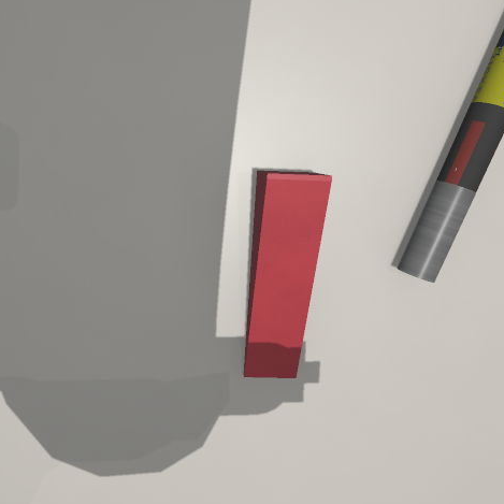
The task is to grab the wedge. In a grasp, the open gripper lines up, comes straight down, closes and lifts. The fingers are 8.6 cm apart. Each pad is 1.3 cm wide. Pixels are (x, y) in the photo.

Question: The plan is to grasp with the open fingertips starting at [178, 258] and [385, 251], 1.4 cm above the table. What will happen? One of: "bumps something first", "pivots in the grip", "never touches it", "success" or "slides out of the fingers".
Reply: success
